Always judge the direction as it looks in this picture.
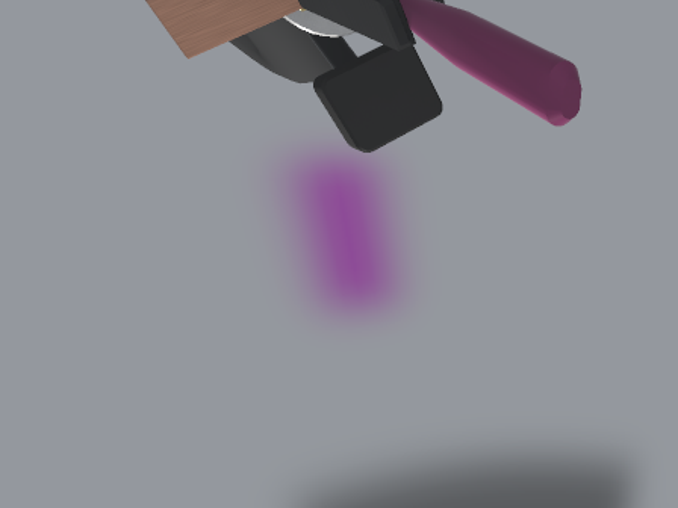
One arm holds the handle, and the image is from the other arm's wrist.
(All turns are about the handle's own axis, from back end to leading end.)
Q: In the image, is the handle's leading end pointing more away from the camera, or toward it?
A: Toward
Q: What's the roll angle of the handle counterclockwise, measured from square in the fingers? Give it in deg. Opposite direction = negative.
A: -21
